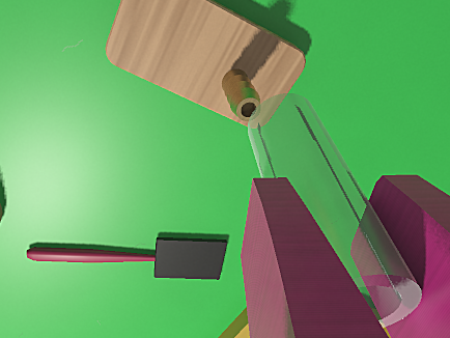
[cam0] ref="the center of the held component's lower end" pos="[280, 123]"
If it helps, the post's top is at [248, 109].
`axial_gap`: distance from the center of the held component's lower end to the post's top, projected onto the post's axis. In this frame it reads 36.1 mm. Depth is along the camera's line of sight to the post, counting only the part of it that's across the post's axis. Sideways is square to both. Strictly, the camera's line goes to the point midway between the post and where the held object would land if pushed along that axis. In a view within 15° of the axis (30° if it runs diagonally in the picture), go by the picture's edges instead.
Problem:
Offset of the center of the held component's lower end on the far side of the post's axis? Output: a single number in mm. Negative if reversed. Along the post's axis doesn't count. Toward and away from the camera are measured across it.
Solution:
-9.2
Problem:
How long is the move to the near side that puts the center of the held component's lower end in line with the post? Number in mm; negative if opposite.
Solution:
-9.2
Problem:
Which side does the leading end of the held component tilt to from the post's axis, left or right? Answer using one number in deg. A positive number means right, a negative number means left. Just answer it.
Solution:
4
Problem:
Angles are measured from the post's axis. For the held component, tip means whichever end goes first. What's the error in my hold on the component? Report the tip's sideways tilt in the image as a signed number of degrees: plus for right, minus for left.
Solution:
4°
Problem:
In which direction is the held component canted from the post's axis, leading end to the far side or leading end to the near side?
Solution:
near side
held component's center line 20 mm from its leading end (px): [302, 173]
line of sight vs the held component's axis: 34 degrees
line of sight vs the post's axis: 25 degrees
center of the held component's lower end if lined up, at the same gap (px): [274, 162]
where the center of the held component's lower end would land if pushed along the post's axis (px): [251, 77]
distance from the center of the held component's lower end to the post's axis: 10.8 mm
